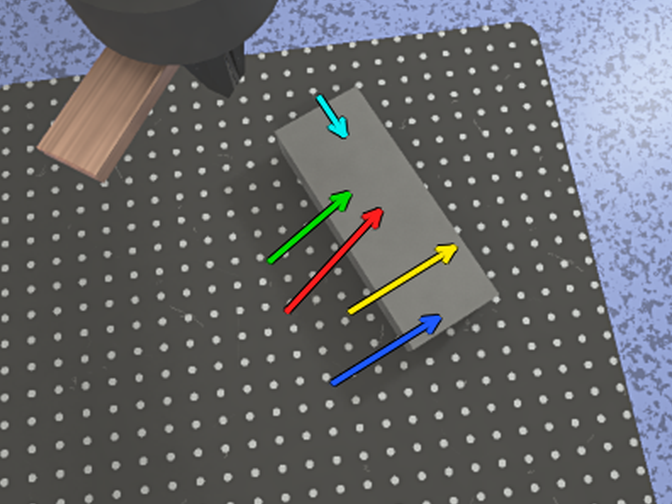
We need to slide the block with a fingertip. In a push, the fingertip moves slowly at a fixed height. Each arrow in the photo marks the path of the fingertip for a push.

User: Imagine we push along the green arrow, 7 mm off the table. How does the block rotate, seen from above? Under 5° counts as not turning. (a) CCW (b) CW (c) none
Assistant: b
